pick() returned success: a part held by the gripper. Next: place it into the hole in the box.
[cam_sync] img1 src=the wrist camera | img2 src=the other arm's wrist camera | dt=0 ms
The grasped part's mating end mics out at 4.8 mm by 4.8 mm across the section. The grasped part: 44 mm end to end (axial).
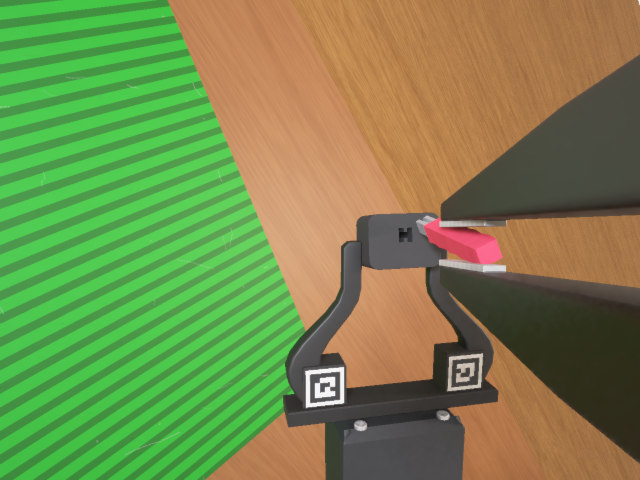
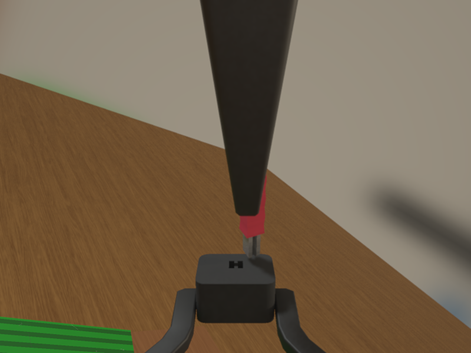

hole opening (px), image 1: (405, 234)
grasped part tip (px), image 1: (422, 223)
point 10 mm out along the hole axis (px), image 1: (416, 235)
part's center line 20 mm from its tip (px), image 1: (447, 235)
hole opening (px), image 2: (236, 264)
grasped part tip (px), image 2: (251, 254)
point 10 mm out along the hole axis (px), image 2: (236, 240)
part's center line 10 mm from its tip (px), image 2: (251, 232)
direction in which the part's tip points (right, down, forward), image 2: [0.00, 0.87, 0.49]
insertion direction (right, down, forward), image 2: [0.00, 0.95, 0.31]
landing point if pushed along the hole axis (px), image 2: (251, 259)
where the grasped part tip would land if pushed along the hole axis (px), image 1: (420, 223)
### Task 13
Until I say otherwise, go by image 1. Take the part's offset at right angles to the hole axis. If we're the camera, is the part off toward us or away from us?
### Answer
away from us
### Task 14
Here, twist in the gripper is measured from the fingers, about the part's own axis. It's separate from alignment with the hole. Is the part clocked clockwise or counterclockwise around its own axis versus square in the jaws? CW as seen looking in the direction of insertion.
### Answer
counterclockwise
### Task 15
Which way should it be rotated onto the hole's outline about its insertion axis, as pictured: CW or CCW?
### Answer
CW
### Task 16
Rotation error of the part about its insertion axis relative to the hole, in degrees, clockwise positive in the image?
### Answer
-25
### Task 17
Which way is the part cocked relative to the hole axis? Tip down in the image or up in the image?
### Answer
up
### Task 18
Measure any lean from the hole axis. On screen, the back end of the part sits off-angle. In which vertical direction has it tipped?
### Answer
Down
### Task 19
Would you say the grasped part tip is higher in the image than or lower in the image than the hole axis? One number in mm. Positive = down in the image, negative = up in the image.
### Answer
-4.0
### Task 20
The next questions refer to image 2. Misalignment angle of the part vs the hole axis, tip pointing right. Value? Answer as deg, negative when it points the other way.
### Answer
0
